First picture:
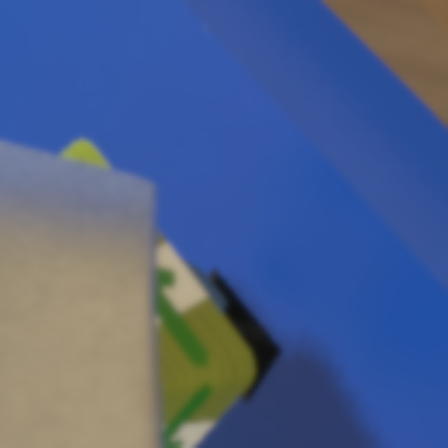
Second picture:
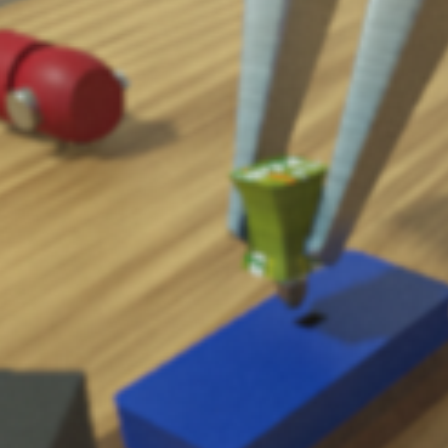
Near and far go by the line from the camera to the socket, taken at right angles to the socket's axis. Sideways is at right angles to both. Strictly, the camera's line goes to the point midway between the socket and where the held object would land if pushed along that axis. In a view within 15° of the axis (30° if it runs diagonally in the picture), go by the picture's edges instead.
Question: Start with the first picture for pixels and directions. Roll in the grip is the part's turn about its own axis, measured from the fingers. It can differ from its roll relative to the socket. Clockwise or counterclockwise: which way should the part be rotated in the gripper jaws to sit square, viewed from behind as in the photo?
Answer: Counterclockwise

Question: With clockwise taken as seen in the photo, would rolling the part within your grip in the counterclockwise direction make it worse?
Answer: No

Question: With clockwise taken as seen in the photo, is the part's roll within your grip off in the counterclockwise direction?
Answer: No

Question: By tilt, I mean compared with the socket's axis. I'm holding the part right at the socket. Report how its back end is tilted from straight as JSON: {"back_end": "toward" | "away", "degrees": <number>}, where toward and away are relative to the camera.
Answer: {"back_end": "toward", "degrees": 7}

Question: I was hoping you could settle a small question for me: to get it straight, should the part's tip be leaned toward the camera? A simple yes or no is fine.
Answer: Yes

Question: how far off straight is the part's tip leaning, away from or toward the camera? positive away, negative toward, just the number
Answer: +7°

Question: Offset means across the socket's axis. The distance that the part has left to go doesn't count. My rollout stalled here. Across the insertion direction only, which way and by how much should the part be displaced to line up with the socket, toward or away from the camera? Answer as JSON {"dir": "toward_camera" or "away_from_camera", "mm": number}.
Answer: {"dir": "away_from_camera", "mm": 2.3}

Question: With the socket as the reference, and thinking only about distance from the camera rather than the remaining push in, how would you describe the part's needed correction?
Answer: Further from the camera

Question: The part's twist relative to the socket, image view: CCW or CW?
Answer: CW

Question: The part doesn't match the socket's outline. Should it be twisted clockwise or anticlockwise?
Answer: anticlockwise

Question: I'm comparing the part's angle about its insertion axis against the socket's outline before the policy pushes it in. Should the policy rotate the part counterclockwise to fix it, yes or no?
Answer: Yes.

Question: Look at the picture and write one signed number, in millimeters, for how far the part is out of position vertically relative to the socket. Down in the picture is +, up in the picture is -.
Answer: -3.0 mm

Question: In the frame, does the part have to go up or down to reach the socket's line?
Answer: It has to go down in the frame.
